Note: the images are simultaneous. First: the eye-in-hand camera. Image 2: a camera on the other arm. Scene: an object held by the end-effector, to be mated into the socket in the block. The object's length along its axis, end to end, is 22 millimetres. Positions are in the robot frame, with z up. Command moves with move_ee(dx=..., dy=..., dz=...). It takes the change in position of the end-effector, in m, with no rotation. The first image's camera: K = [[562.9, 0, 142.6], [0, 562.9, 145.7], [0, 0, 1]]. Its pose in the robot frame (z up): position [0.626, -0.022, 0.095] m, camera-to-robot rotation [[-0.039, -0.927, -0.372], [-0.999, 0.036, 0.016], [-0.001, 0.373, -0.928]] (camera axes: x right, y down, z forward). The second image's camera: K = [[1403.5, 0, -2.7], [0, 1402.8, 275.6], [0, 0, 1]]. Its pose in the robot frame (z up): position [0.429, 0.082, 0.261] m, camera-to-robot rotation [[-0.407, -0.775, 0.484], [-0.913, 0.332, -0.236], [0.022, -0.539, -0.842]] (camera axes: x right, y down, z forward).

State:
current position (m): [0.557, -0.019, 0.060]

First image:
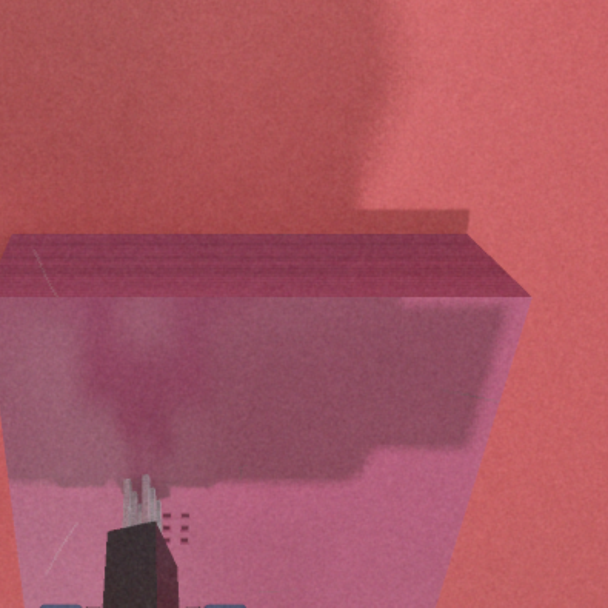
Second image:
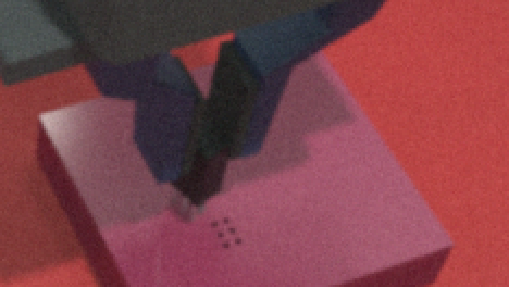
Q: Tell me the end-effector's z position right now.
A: 0.060 m
